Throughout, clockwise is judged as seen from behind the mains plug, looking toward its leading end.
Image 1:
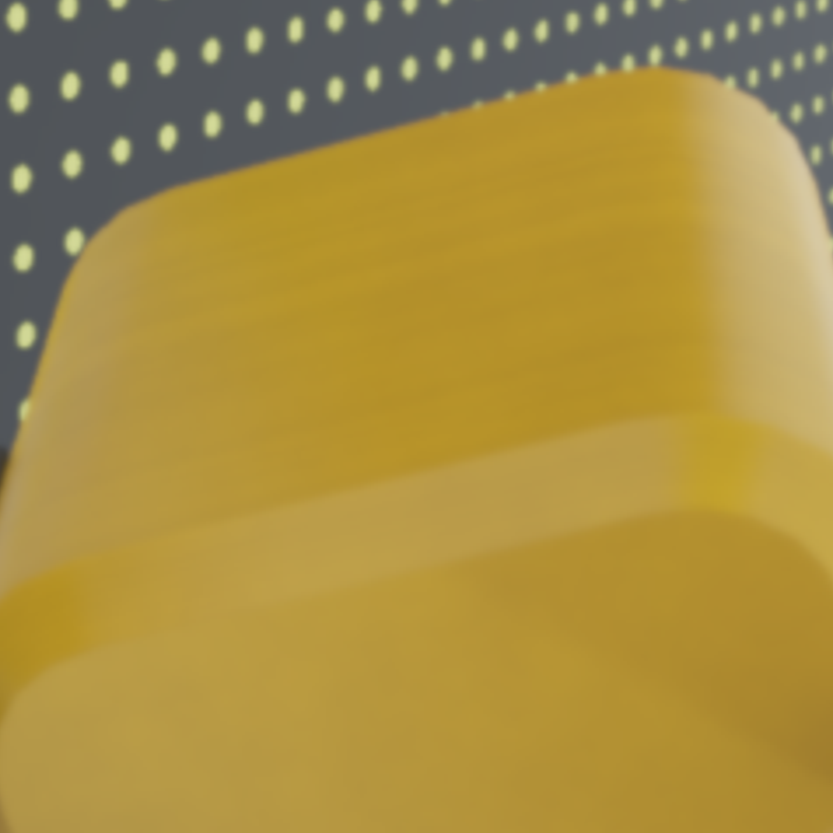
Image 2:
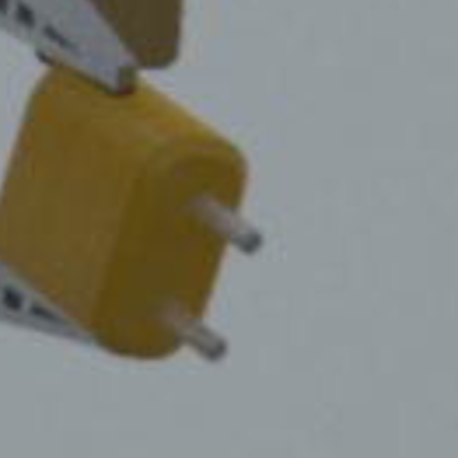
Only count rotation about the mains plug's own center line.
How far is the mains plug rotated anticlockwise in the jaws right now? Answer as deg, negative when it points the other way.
16.1
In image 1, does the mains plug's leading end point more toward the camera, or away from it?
away
